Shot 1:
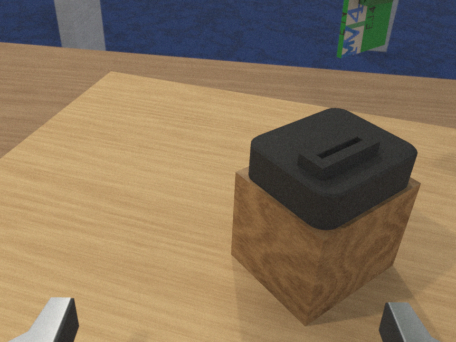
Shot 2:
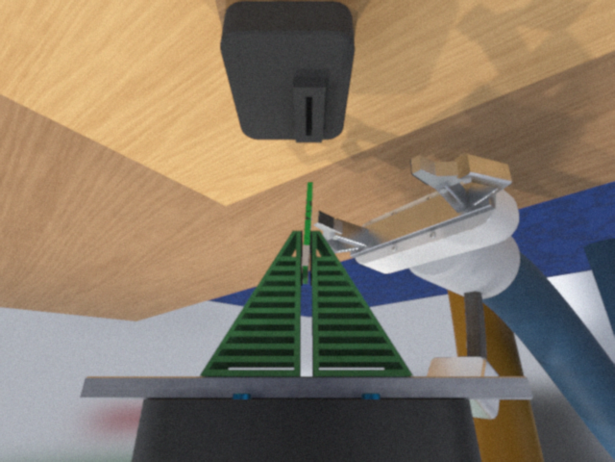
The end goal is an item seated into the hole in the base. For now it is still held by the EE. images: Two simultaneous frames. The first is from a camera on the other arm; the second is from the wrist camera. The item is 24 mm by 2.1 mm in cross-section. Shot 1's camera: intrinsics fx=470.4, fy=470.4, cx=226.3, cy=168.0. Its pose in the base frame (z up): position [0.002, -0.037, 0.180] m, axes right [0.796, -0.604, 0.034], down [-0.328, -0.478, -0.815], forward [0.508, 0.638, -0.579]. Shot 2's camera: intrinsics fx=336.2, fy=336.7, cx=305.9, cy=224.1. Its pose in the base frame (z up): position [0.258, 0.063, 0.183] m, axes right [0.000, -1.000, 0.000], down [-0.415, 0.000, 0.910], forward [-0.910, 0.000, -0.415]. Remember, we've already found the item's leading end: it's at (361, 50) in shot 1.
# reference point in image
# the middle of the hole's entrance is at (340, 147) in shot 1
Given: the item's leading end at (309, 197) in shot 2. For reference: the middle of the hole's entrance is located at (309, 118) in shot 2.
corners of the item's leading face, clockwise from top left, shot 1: (336, 57), (380, 43), (384, 45), (341, 58)
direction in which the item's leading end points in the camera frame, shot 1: [0.00, 0.84, 0.54]
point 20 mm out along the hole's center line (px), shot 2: (309, 154)
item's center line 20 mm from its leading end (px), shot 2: (307, 244)
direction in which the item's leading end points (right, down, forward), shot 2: [0.06, -0.91, 0.41]
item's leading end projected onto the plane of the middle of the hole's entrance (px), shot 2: (309, 117)
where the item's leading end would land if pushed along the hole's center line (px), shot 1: (341, 147)
